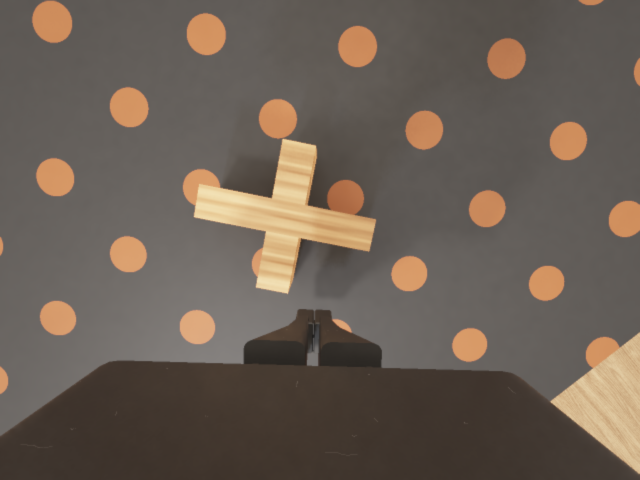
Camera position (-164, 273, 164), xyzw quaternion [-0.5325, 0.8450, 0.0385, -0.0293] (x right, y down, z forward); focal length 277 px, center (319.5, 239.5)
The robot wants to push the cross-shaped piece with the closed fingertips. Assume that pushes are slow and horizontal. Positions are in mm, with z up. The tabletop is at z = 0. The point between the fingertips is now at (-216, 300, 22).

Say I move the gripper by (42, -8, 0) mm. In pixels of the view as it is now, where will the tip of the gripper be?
(293, 246)

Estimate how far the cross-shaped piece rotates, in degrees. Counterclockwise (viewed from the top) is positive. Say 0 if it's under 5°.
-14
